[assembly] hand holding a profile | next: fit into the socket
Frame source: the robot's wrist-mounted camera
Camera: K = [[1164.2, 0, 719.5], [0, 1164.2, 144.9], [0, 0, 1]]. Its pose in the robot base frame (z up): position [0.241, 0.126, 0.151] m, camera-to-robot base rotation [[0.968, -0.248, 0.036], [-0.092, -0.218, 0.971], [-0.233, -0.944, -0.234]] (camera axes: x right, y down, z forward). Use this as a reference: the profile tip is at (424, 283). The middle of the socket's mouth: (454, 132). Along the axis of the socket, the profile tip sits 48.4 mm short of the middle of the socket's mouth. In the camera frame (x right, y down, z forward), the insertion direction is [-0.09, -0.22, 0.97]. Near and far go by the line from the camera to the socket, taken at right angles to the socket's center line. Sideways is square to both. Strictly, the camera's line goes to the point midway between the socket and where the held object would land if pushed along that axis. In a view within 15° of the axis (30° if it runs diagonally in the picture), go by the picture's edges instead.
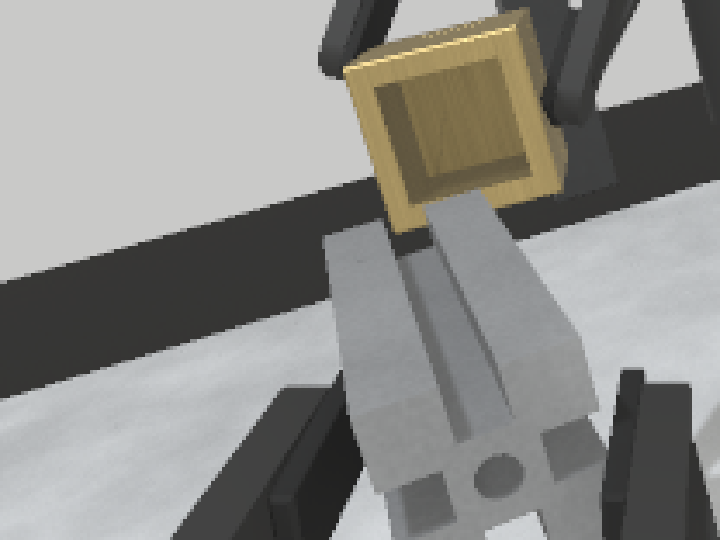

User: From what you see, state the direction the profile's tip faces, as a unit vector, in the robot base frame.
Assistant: [-0.26, 0.96, 0.06]

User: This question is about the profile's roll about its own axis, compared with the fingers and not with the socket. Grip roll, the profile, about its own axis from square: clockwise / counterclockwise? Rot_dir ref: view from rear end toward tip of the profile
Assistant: Counterclockwise

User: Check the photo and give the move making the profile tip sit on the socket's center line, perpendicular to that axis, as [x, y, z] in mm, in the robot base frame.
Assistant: [0.4, 0.0, 9.9]

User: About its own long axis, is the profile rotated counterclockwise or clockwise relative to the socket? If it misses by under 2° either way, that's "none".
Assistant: none

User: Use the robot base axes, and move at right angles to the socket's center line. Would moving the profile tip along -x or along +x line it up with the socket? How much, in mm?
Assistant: +x, 0.4 mm

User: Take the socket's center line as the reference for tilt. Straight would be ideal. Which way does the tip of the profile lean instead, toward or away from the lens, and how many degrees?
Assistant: Away from the lens, 8°

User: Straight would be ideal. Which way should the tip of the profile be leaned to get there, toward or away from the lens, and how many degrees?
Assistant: Toward the lens, 8°

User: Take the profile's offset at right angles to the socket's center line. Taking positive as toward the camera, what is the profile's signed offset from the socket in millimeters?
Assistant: -7.5 mm

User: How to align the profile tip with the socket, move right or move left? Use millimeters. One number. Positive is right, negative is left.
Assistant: -6.4

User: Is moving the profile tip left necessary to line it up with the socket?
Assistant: Yes

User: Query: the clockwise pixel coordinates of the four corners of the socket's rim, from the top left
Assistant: (373, 87), (498, 56), (532, 175), (410, 206)

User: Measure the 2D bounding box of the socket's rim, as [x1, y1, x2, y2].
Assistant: [373, 56, 532, 206]

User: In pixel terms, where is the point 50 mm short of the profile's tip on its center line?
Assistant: (491, 455)

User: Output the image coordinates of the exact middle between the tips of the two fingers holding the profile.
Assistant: (496, 406)

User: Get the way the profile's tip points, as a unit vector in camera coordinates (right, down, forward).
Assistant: [-0.35, -0.20, 0.91]

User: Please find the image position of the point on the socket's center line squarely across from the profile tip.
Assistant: (405, 211)

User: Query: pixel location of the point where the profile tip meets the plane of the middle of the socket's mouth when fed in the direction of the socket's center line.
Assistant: (468, 187)
